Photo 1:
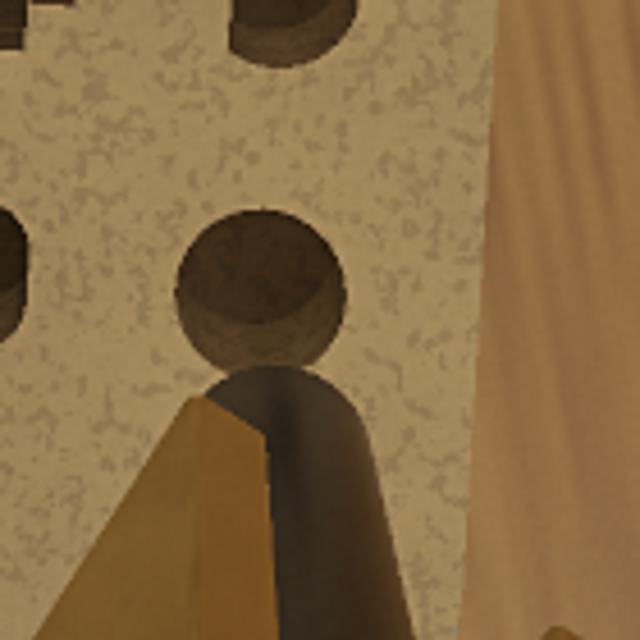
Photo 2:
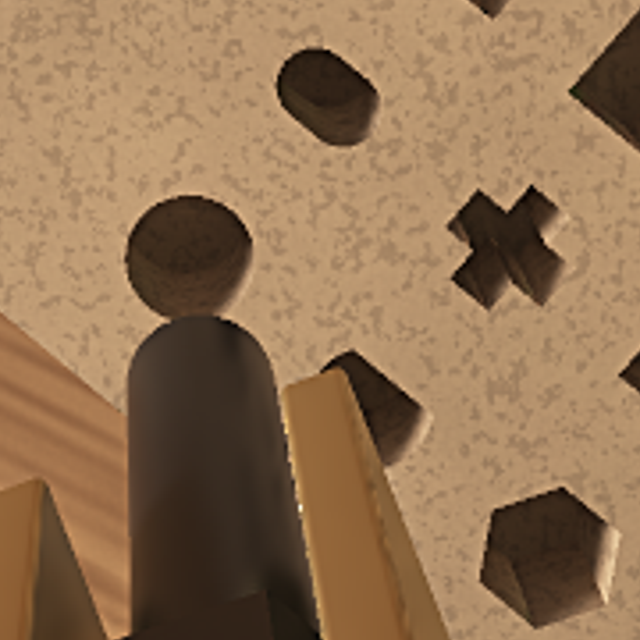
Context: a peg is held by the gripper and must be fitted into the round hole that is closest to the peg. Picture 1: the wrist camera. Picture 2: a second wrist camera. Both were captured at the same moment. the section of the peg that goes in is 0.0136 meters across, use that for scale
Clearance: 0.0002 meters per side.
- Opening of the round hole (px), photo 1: (260, 295)
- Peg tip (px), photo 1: (274, 463)
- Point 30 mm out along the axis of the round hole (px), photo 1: (279, 428)
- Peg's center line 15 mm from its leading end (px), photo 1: (286, 551)
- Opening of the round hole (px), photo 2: (190, 259)
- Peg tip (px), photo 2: (200, 387)
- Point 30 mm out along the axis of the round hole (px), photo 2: (202, 377)
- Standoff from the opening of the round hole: 34.4 mm
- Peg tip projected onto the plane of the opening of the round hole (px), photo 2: (186, 250)
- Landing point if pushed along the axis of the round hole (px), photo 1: (253, 305)
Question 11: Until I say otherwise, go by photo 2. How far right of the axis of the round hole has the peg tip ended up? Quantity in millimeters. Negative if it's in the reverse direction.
-0.2
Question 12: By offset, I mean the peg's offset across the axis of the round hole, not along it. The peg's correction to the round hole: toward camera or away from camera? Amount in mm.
Away from camera, 1.0 mm.
